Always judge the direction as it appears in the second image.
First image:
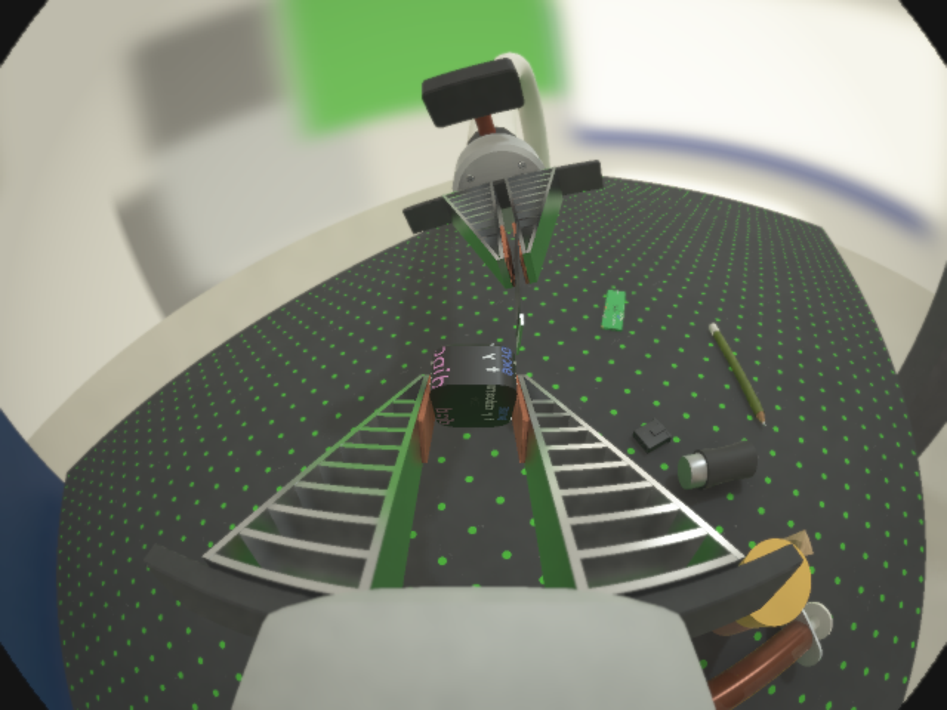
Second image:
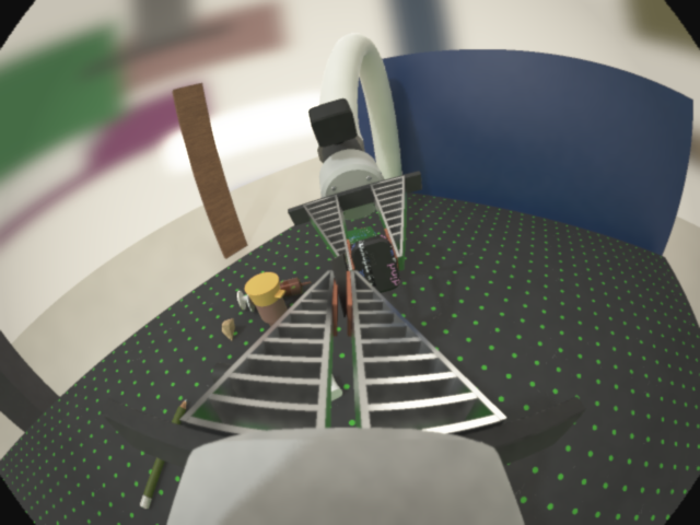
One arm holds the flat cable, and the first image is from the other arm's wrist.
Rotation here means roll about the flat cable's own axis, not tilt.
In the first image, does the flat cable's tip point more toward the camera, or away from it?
Toward
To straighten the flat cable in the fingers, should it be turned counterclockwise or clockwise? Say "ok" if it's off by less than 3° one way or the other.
Clockwise
